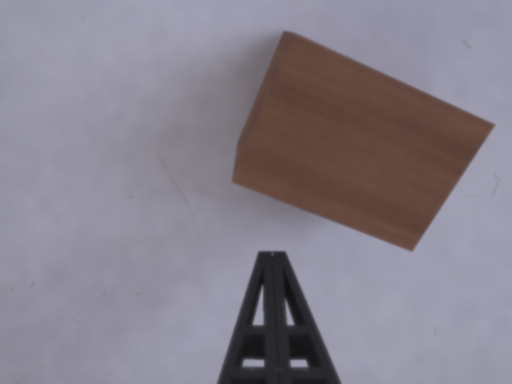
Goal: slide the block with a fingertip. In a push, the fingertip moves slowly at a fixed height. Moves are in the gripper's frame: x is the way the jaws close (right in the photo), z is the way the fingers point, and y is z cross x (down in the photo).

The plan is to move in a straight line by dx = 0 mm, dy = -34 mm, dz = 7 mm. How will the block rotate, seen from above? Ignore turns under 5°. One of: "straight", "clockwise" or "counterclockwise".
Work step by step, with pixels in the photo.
The push goes from [271, 260] to [273, 137].
In the photo, it goes mostly up.
The center of mass is at [344, 134]. Projected to the push's height, it's at [349, 140].
The push's line passes left of the center of mass.
Pushing up, left of the center of mass, turns it clockwise.
Answer: clockwise
